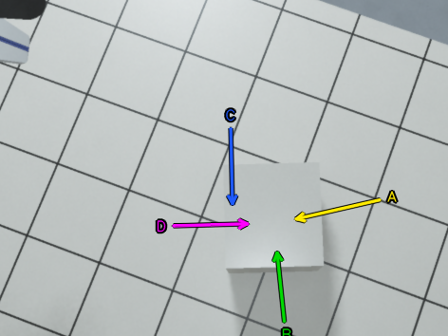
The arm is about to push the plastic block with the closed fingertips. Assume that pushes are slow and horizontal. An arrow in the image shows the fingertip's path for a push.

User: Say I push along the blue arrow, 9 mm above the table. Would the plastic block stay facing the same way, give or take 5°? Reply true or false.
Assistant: false
